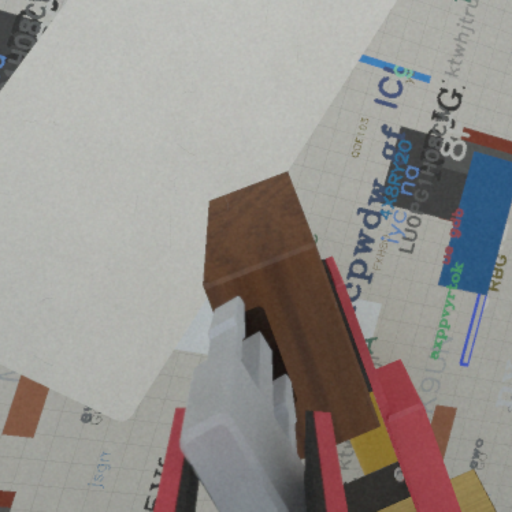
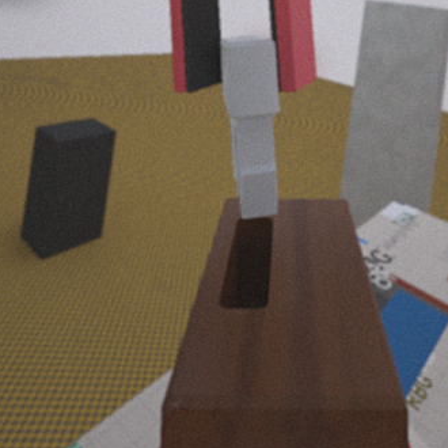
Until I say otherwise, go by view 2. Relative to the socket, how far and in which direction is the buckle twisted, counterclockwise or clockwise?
It's twisted 11° counterclockwise.

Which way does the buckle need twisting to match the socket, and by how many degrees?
Clockwise, 11°

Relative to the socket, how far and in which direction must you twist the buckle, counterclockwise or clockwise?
Twist it 11° clockwise.

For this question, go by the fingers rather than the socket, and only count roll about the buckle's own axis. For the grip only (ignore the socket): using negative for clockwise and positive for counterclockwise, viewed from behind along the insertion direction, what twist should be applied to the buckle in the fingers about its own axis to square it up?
-32°

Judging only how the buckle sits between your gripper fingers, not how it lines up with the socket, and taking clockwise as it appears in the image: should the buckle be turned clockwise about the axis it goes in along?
Yes

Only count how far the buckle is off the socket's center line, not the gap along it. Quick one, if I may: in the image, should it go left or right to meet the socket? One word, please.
left

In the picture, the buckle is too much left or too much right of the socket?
Too much right

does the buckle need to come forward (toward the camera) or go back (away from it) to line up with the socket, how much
forward, 11.2 mm

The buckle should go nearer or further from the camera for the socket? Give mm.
Nearer, 11.2 mm.

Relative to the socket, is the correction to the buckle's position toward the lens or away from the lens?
Toward the lens

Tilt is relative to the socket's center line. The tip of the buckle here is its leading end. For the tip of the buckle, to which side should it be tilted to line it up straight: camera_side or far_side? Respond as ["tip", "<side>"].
["tip", "far_side"]

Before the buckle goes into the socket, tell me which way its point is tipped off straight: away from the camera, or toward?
Toward

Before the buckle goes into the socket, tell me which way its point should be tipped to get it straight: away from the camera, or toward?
Away

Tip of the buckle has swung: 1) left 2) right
2

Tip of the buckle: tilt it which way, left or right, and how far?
4° to the left
